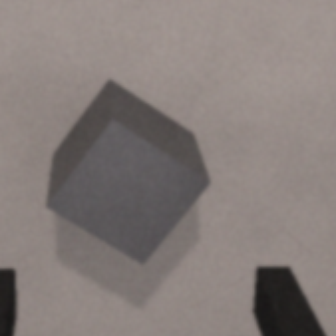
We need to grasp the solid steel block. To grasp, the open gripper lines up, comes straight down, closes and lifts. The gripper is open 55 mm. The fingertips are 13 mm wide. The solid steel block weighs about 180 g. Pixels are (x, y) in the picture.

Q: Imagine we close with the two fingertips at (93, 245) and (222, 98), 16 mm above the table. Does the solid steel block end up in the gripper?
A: Yes.
